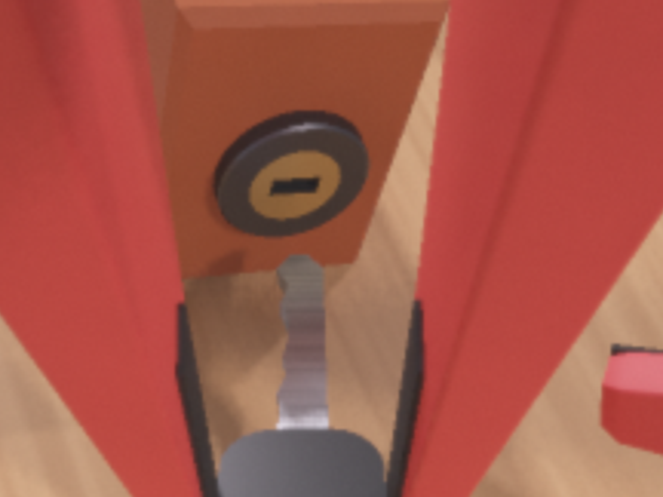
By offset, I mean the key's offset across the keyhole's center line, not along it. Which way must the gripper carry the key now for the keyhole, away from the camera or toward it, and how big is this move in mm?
Toward the camera, 4.7 mm.
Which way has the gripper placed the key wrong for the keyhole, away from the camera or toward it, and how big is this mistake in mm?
Away from the camera, 4.7 mm.
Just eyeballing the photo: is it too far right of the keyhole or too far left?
It's too far left.
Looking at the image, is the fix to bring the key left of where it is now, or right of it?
The fix is to bring it right.
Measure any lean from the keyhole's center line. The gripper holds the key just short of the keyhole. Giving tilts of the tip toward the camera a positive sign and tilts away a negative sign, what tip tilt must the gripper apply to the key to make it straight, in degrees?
+18°
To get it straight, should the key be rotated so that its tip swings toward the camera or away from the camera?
Toward the camera
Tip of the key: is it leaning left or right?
Right.
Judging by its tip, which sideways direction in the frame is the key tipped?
Right
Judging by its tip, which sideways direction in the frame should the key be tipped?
Left
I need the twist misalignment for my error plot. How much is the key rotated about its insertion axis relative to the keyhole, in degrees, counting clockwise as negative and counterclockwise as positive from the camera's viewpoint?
11°
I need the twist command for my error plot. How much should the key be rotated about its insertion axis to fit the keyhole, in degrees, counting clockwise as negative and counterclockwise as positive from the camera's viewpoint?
-11°
